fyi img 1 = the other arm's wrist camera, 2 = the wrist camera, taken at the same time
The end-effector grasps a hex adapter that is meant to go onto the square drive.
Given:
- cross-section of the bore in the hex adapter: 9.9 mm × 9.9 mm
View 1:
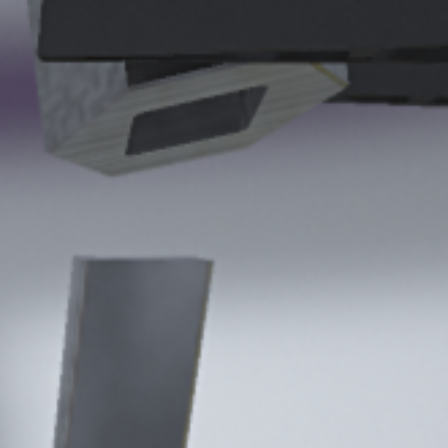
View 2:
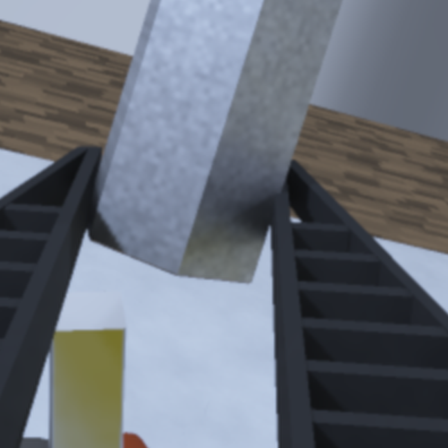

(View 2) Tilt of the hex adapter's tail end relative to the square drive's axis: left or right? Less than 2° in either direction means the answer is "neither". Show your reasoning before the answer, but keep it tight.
Leading end at (165, 250)
30 mm back along its center line: (238, 13)
If it were straight, that would be at (175, 9)
The difference has a component of 67.9 px right
At about 8.63 px/mm, that's 67.9 / 8.63 = 7.9 mm
Its tail end leans asin(7.9 / 30) = 15° that way, so its leading end points left
Answer: right
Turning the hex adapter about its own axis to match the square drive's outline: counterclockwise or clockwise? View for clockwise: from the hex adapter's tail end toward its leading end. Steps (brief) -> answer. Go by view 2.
Across its leading end, its midline runs from (85, 229) to (242, 271)
Matched to the square drive, that would run from (85, 229) to (241, 270)
So it's rolled about 2° clockwise
Answer: counterclockwise
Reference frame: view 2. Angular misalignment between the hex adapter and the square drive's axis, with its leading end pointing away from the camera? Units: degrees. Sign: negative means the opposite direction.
-13
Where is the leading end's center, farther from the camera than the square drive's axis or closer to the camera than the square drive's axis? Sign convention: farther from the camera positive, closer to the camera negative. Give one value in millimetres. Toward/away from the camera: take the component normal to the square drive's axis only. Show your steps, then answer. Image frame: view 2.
View 2: leading end at (165, 250), square drive at (86, 310)
View 1: leading end at (192, 122), square drive at (140, 257)
Let g be the gap along the axis, d the offset away from view 2's camera, and s the offset to the right in view 2
s ≈ 9.5 mm
In view 2 it looks 7.2 mm out along the axis: 0.87 g + 0.5 d - 0.02 s = 7.2
In view 1 it looks 2.7 mm across the axis (right is positive): -1.0 d - 0.03 s = 2.7
Solving: g = 10.2 mm, d = -3.0 mm
Answer: -3.0
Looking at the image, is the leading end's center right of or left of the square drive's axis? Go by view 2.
right
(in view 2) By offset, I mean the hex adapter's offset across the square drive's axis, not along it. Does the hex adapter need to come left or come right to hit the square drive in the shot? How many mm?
Left, 9.5 mm
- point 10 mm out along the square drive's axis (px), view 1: (157, 116)
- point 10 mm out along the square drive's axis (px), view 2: (87, 239)
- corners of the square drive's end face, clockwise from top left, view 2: (48, 293), (120, 291), (126, 328), (49, 330)
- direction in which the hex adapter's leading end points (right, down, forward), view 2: [-0.30, 0.95, 0.10]
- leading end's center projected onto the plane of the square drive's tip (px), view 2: (161, 324)
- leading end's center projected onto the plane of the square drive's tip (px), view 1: (174, 255)
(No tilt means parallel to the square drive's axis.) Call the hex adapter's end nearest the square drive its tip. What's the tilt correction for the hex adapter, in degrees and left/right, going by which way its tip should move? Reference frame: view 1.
14° left
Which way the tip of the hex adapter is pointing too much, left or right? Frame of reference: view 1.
It points too much to the right.
